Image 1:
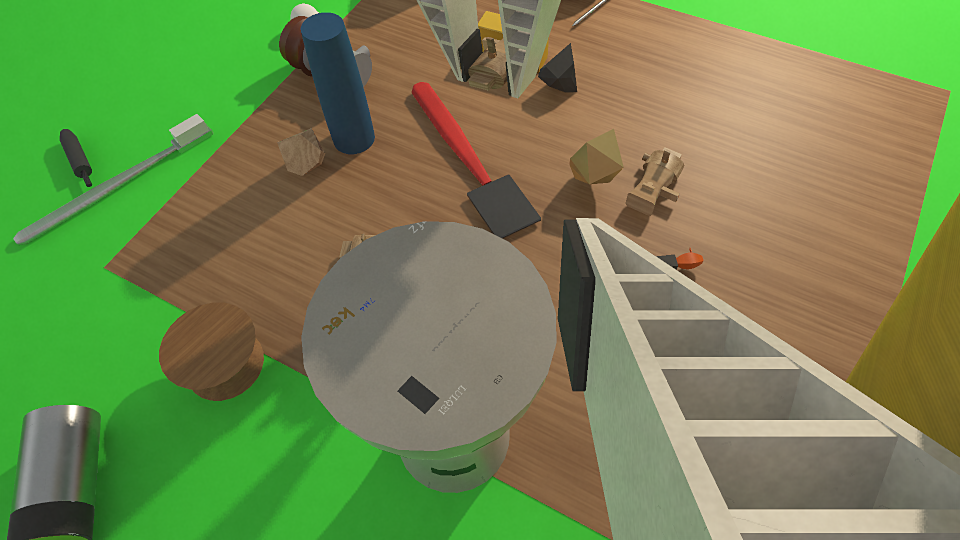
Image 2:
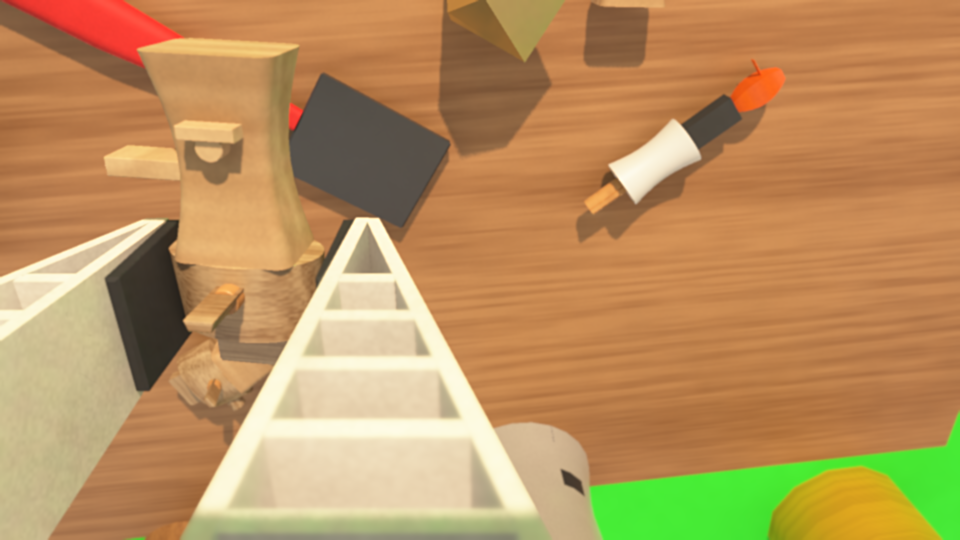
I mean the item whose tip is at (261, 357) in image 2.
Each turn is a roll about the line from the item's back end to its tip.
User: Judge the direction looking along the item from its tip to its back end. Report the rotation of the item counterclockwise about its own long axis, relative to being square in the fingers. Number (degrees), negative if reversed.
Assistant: 5

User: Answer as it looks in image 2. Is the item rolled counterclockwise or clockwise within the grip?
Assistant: Clockwise

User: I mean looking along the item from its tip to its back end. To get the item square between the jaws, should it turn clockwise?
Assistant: Yes

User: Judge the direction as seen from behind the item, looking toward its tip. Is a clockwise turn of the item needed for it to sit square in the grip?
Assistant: No
